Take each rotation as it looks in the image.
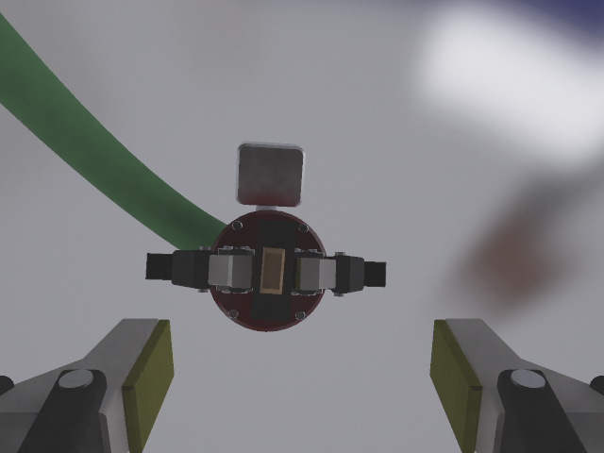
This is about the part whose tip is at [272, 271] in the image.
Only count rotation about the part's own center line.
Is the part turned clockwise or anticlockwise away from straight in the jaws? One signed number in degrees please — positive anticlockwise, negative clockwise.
-2

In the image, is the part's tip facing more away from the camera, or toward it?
Toward
